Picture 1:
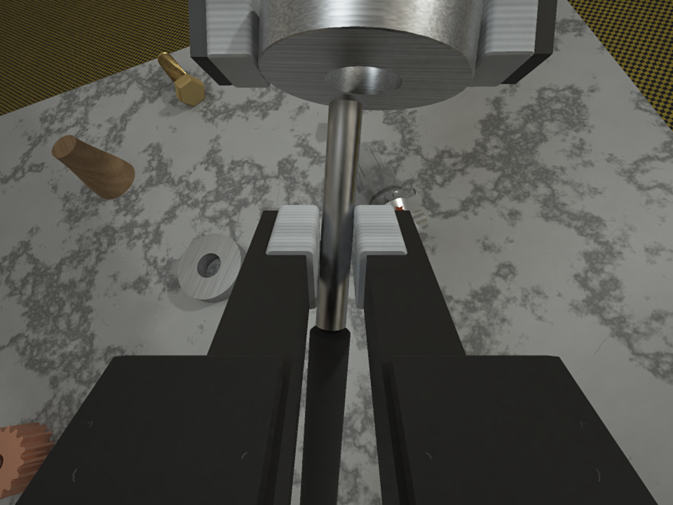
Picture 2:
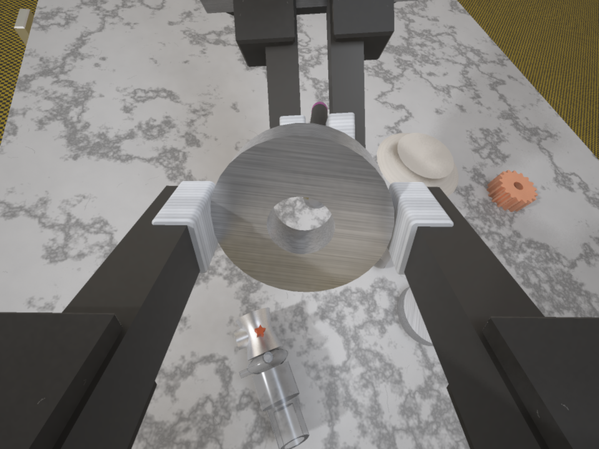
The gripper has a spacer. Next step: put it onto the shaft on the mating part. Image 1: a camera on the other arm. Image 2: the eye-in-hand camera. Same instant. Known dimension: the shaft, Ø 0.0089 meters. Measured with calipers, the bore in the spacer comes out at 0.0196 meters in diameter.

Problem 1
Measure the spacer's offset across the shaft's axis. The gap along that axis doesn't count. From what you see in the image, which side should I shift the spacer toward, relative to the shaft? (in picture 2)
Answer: The right
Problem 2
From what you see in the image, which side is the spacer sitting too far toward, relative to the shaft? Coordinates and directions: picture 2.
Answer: The left
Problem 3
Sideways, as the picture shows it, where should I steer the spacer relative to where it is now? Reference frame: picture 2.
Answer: Further right
